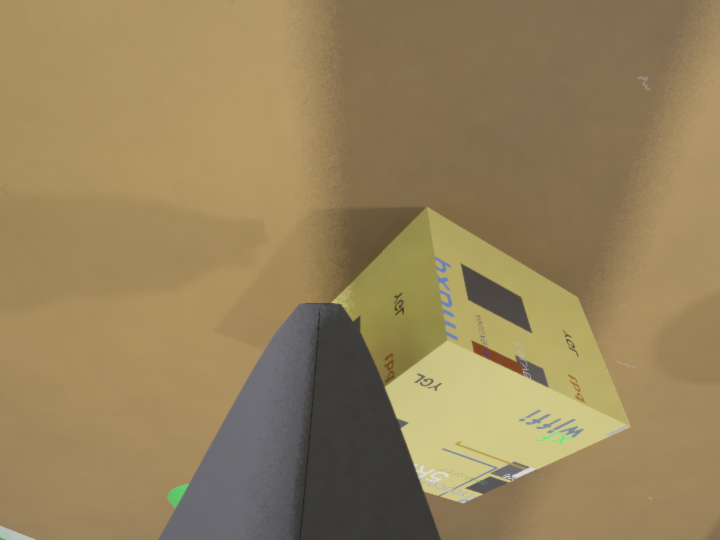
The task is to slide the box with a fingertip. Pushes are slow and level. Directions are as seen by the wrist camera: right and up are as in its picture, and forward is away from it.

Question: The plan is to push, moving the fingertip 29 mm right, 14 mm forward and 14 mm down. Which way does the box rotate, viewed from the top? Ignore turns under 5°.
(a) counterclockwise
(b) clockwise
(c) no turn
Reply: b

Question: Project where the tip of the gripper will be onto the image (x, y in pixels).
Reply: [422, 353]

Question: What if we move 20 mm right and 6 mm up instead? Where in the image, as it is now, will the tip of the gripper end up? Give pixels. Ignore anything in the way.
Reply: [395, 287]

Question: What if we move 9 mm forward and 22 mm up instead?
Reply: [323, 234]

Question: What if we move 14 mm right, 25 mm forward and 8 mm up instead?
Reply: [369, 280]

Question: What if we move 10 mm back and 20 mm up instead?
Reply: [318, 235]
